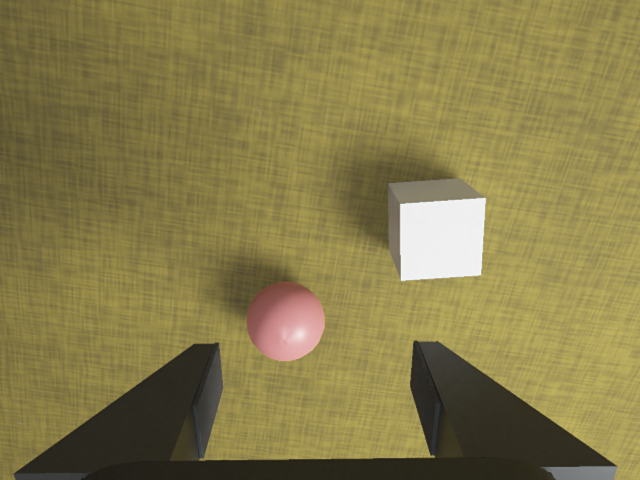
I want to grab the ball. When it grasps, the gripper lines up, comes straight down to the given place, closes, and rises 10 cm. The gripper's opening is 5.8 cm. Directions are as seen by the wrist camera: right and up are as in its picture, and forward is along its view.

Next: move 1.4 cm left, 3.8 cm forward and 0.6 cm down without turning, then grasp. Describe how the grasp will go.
The fingers miss it, and close on air.

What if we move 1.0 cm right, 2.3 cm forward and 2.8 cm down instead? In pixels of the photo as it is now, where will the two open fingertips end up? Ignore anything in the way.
(262, 424) and (425, 423)

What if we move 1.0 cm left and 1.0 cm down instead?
(188, 399) and (378, 397)

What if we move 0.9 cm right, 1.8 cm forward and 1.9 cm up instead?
(259, 296) and (427, 295)

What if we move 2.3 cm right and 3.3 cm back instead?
(288, 403) and (535, 401)

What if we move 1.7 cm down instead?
(221, 420) and (411, 418)

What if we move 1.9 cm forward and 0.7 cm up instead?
(233, 331) and (400, 330)
